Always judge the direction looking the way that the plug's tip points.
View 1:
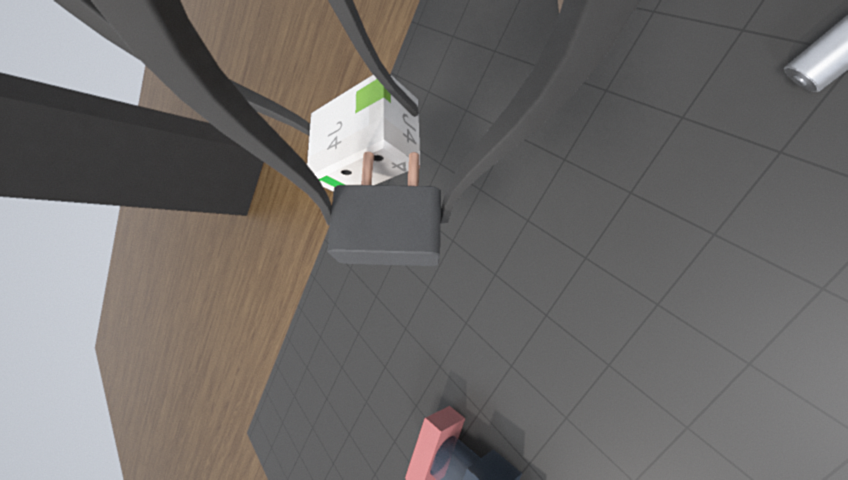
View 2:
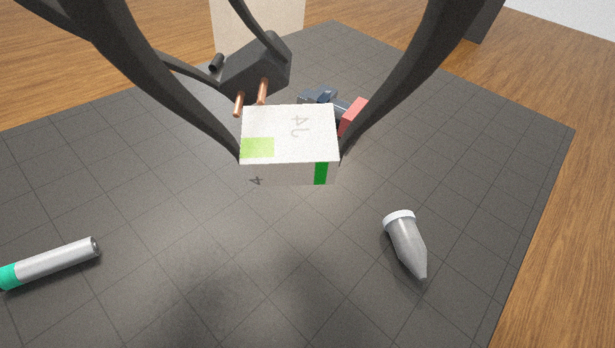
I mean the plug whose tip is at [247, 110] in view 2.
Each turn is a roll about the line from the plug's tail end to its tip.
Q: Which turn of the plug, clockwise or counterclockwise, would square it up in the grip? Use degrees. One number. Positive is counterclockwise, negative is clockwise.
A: -4
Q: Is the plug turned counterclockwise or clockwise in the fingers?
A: Counterclockwise
